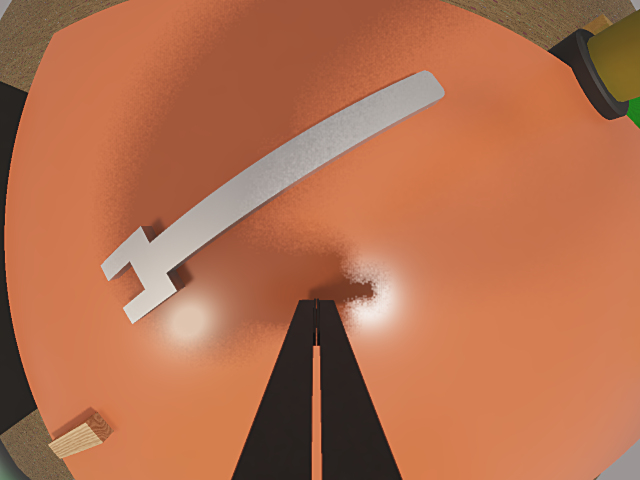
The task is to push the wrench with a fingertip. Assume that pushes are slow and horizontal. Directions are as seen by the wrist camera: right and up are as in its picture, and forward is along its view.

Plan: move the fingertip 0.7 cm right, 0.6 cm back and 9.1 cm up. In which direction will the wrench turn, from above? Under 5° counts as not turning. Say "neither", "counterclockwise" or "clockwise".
counterclockwise

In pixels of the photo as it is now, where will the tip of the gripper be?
(331, 113)

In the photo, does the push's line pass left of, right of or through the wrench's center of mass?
Right of it
